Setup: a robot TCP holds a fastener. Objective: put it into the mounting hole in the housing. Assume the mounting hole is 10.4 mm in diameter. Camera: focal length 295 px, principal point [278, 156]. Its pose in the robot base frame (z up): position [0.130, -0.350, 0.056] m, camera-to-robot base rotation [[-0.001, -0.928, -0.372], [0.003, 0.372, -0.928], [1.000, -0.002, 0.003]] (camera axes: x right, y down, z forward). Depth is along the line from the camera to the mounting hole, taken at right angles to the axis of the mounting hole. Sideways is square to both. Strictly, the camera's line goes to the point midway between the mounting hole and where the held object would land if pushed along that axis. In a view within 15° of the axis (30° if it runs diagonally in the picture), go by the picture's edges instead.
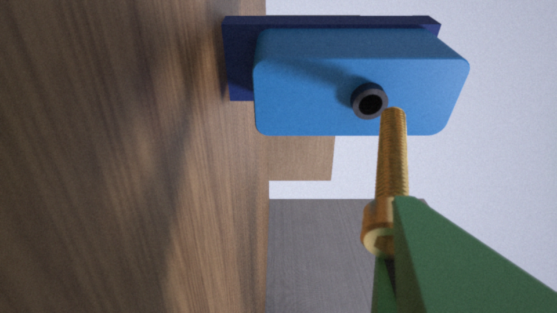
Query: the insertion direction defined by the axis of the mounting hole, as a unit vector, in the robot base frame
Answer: [0.30, -0.95, 0.00]
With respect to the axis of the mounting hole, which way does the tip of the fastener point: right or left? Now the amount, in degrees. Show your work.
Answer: Tip at [392, 116]
50 mm back along its center line: [391, 205]
If it were straight, that would be at [446, 209]
The difference has a component of 46.2 px left
At about 3.7 px/mm, that's 46.2 / 3.7 = 12.5 mm
Its tail end leans asin(12.5 / 50) = 14° that way, so its tip points right
So: Right, 14 deg
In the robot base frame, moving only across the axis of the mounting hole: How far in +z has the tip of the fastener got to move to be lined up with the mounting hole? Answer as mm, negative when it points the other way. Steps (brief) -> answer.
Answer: Move right ≈ -5.8 mm, along [0.54, 0.17, 0.83]
Move away from the camera ≈ -3.7 mm, along [-0.79, -0.25, 0.56]
z: -5.8 × 0.83 + -3.7 × 0.56 = -6.9 mm
So: -6.9
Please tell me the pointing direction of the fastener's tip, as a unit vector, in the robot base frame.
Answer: [0.30, -0.91, 0.29]
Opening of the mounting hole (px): [370, 104]
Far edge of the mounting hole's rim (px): [375, 113]
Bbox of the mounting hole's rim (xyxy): [358, 94, 382, 115]
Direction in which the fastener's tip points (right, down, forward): [0.29, -0.62, 0.73]
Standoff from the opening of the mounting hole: 9.7 mm
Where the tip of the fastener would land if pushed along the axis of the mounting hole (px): [386, 104]
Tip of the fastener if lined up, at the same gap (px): [376, 116]
